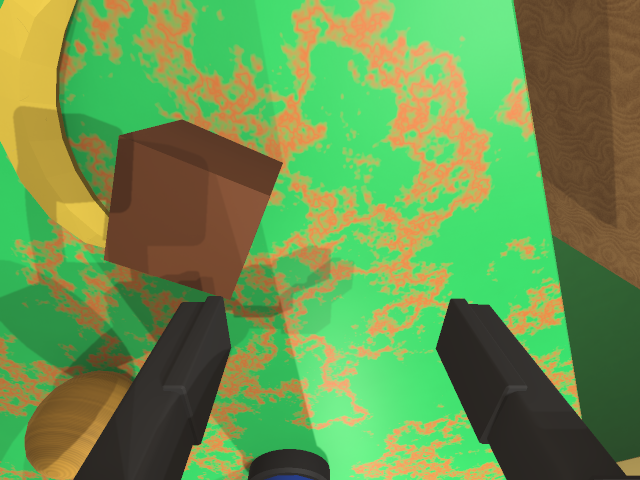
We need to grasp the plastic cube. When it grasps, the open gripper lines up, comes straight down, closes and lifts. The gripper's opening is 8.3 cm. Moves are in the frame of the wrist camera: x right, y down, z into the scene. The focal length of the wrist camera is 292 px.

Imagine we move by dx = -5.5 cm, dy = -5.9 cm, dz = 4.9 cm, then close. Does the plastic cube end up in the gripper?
No.

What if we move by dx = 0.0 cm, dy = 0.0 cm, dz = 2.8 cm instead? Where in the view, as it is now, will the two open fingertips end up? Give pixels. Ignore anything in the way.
[246, 306] and [418, 308]

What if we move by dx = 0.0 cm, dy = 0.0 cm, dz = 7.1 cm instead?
[263, 290] and [395, 292]
